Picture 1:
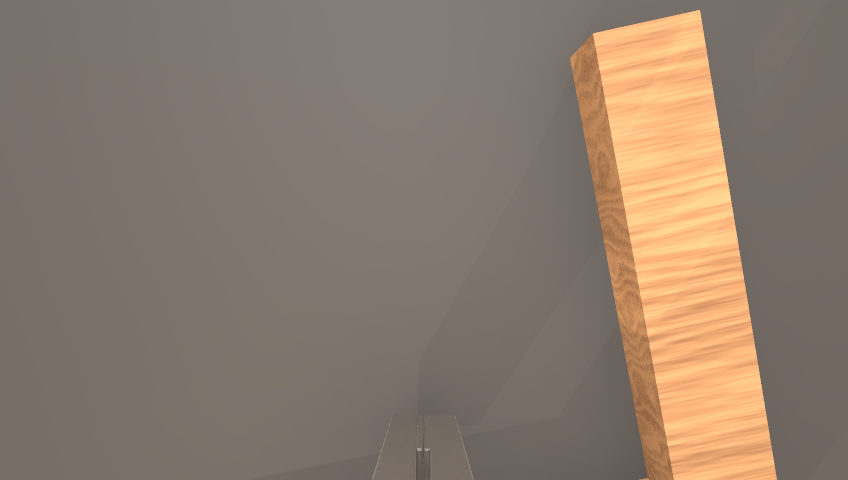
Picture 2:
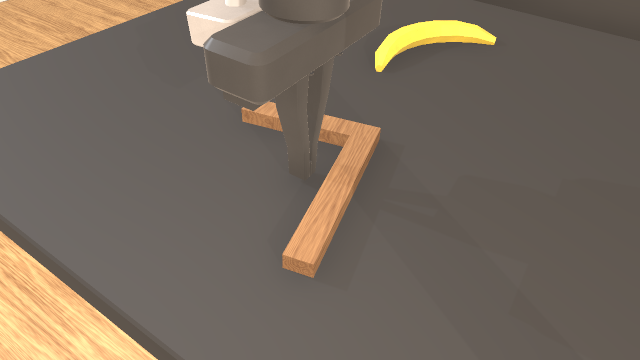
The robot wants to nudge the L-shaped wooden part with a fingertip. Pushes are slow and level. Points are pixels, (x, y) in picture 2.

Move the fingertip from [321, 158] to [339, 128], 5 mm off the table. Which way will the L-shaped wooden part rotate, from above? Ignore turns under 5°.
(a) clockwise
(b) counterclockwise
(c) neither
c
